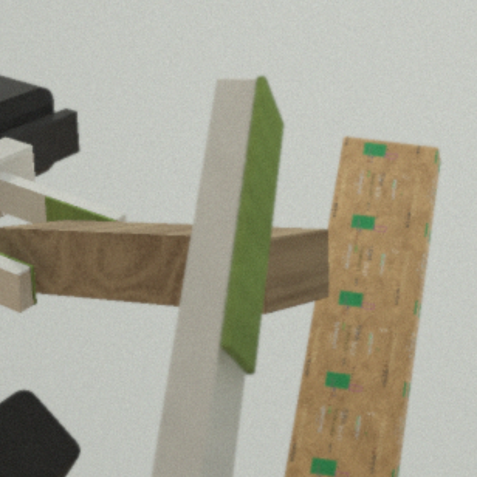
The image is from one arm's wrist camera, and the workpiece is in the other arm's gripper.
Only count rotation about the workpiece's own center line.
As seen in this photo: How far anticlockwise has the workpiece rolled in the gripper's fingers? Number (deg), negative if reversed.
-19
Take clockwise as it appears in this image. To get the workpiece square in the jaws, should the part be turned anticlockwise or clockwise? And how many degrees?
Anticlockwise, 19°
